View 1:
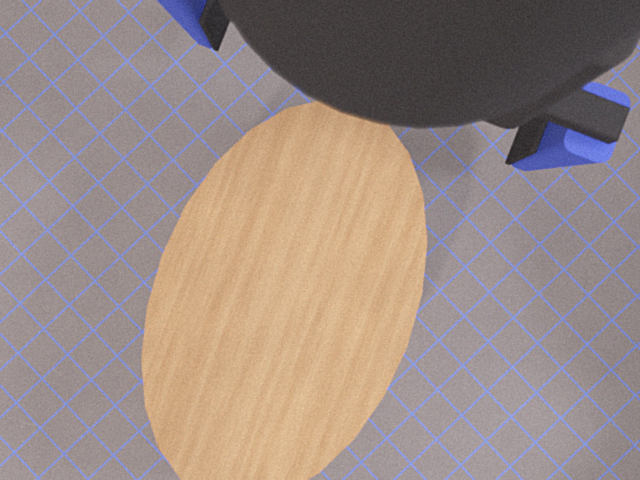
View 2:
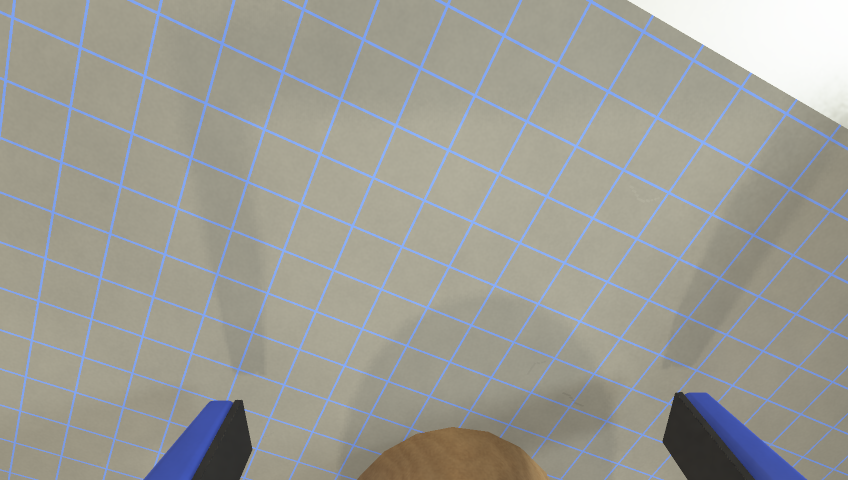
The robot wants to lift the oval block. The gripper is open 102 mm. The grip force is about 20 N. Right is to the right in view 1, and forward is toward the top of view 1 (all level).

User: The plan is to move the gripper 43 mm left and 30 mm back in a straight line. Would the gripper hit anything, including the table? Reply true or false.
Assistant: true
